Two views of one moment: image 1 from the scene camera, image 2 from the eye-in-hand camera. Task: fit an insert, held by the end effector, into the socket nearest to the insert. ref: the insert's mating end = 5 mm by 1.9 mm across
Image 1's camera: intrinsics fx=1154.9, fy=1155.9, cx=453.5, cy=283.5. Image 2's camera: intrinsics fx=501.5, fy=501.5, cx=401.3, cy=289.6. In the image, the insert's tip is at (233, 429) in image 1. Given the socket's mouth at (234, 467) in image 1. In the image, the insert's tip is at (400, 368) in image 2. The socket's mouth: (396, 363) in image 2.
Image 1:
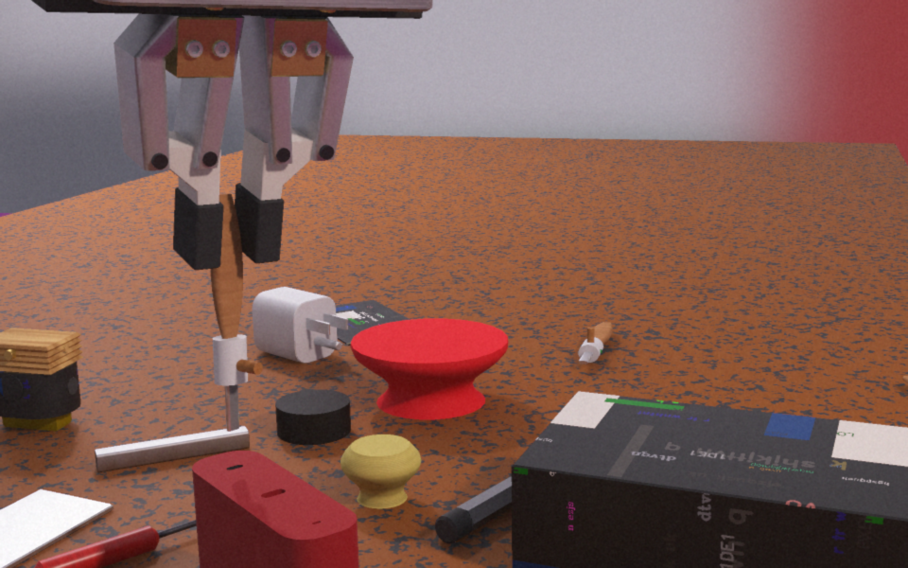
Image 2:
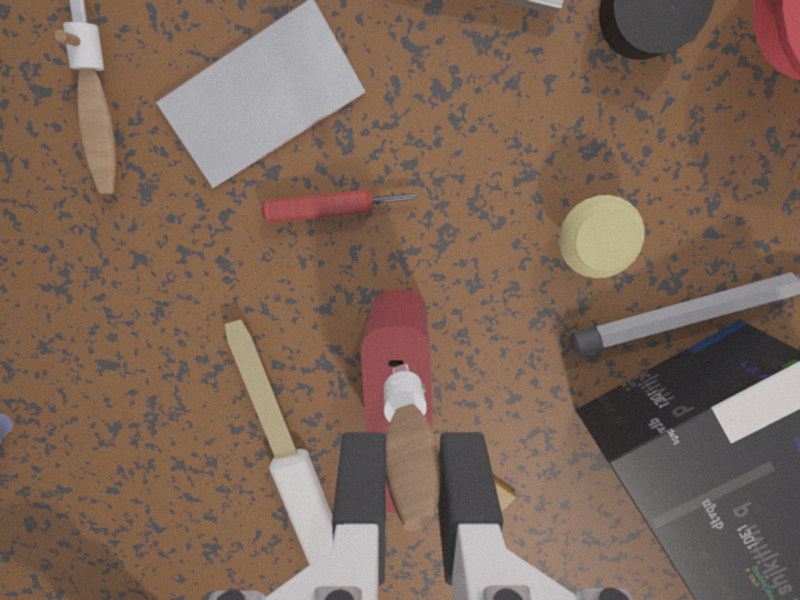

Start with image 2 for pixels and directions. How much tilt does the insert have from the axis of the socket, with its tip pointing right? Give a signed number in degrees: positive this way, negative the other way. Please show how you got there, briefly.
Tip at (400, 368)
50 mm back along its center line: (410, 446)
If it were straight, that would be at (396, 460)
The difference has a component of 12.5 px right
At about 4.41 px/mm, that's 12.5 / 4.41 = 2.8 mm
Its back end leans asin(2.8 / 50) = 3° that way, so its tip points left
So: -3
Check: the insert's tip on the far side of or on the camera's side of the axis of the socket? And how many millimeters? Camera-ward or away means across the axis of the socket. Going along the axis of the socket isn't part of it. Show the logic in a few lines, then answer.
Image 2: tip at (400, 368), socket at (396, 363)
Image 1: tip at (233, 429), socket at (234, 467)
Let g be the gap along the axis, d the offset away from image 2's camera, and s the offset to the right in image 2
s ≈ 1.6 mm
In image 2 it looks 1.4 mm out along the axis: 0.41 g + 0.91 d - 0.01 s = 1.4
In image 1 it looks 12.1 mm out along the axis: 0.93 g - 0.35 d + 0.13 s = 12.1
Solving: g = 11.4 mm, d = -3.6 mm
So: 3.6 mm to the camera's side
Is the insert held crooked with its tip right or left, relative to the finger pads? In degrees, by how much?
1° left
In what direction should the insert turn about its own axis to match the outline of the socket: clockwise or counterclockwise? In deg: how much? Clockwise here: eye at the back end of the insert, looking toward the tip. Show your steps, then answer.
Across its tip, its midline runs from (393, 370) to (407, 365)
Matched to the socket, that would run from (392, 368) to (408, 367)
So it's rolled about 17° counterclockwise
So: 17° clockwise
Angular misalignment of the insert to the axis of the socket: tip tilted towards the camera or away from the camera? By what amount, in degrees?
4° away
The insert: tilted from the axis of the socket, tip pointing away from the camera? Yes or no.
Yes
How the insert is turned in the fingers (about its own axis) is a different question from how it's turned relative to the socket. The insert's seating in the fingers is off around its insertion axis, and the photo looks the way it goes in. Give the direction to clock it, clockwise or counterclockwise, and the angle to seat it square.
clockwise, 19°
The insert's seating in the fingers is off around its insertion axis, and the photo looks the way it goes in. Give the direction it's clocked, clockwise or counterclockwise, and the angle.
counterclockwise, 19°
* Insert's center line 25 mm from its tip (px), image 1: (230, 354)
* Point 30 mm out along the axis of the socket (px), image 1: (228, 379)
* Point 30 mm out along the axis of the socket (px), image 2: (393, 406)
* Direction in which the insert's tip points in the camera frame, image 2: [-0.05, -0.20, 0.98]
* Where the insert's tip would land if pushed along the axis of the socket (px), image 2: (401, 354)
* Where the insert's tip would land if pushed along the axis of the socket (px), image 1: (235, 462)
